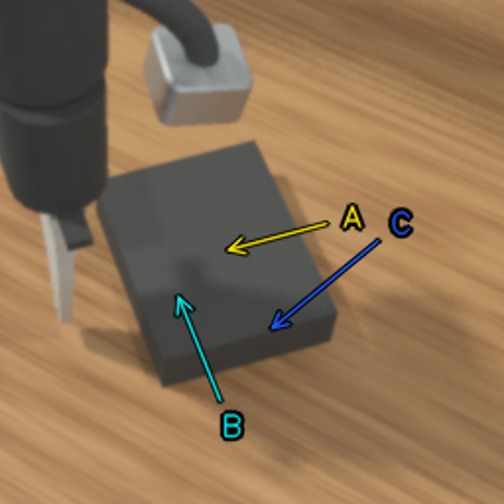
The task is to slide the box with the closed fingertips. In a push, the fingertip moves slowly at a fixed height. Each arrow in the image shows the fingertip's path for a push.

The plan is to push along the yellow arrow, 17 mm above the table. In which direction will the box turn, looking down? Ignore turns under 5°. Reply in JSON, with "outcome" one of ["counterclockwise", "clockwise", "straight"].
{"outcome": "straight"}
